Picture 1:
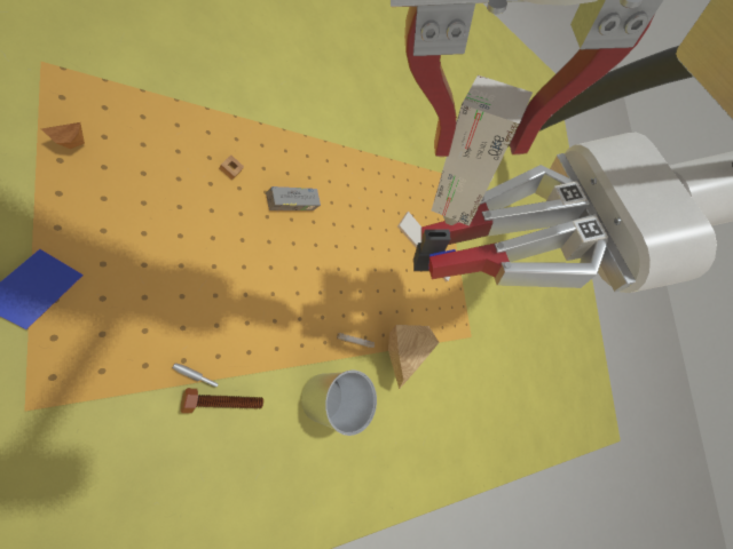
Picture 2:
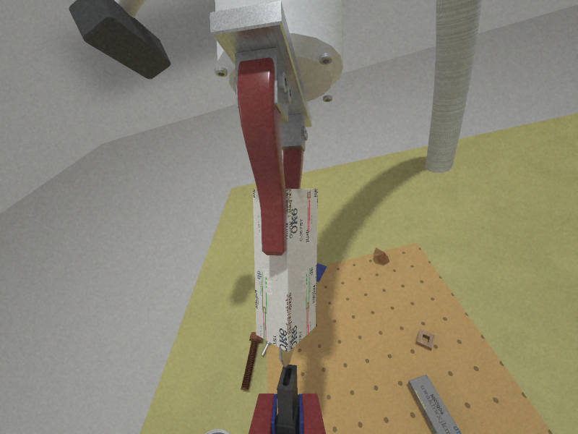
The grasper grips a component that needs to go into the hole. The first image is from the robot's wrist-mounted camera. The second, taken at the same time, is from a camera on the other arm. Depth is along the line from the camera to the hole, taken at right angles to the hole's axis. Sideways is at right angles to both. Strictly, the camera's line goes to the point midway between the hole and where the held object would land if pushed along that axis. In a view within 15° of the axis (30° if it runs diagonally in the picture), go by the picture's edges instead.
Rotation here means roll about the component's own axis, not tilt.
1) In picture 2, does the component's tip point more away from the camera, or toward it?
Away

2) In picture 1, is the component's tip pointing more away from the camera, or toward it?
Away

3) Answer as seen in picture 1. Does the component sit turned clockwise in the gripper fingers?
Yes

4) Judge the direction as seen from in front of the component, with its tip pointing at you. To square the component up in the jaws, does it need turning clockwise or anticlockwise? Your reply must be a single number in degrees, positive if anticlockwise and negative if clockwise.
-27

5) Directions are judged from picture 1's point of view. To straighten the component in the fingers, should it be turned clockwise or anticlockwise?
Anticlockwise
